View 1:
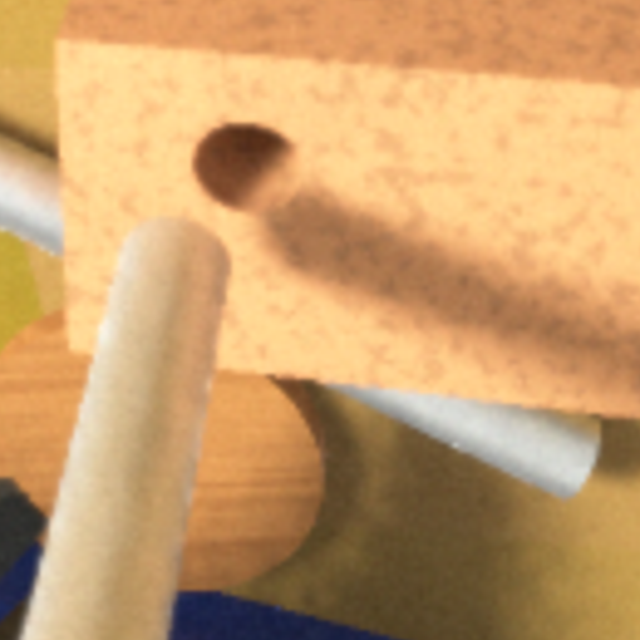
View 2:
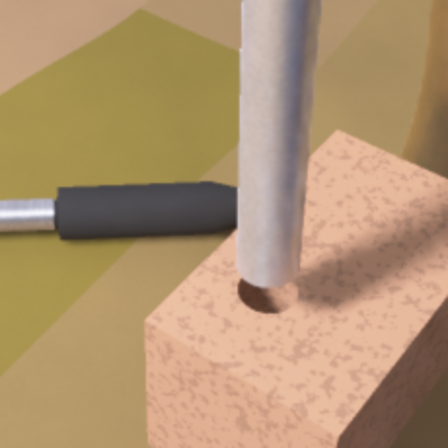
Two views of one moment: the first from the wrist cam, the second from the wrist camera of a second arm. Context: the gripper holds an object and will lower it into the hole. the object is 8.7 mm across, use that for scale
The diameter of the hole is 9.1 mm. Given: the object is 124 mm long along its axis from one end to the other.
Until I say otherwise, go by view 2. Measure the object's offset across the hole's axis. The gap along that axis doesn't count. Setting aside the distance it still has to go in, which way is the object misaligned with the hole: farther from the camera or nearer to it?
Nearer
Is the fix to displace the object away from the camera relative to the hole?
Yes
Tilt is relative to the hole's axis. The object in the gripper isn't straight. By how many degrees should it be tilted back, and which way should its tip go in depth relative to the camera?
2.9°, tip away from the camera
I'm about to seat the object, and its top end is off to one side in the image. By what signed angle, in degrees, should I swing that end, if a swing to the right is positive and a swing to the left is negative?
2.4°
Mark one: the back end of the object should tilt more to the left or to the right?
right
